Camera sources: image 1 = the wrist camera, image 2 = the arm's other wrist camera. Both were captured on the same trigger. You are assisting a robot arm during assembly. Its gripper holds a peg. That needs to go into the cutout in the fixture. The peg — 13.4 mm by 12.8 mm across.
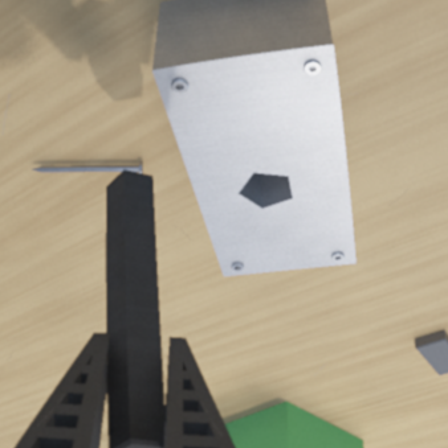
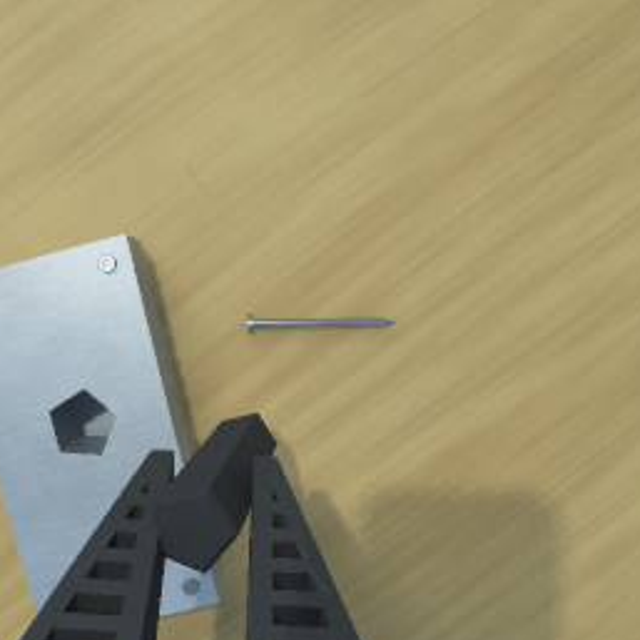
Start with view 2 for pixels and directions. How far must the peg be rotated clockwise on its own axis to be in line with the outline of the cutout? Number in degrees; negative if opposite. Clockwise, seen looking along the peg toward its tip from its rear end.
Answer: -17
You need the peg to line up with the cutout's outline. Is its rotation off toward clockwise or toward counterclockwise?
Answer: It's off toward clockwise.
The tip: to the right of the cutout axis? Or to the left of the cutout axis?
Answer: right
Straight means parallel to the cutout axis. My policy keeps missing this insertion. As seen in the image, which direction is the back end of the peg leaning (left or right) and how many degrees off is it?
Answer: Left, 6 degrees
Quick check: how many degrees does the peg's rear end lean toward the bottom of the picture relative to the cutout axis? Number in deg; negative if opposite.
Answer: 1
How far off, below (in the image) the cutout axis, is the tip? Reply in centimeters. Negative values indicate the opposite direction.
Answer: 0.37
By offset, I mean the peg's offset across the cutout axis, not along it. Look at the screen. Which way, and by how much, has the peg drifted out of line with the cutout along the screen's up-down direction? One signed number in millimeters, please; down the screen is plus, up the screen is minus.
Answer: +3.7 mm
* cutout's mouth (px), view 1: (267, 190)
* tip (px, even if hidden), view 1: (131, 184)
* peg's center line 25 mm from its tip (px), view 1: (133, 255)
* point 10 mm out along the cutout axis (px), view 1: (268, 217)
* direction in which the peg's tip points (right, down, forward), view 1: [-0.08, -0.86, 0.51]
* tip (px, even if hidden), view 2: (246, 440)
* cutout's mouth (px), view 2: (82, 424)
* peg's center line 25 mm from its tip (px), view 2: (233, 461)
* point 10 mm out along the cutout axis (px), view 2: (74, 430)
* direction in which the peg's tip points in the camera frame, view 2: [0.03, -0.20, 0.98]
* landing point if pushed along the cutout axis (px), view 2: (246, 439)
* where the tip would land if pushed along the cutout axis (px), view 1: (132, 178)
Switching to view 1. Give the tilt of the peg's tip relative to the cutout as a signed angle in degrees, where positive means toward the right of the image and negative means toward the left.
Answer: -6°
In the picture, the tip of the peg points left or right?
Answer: left
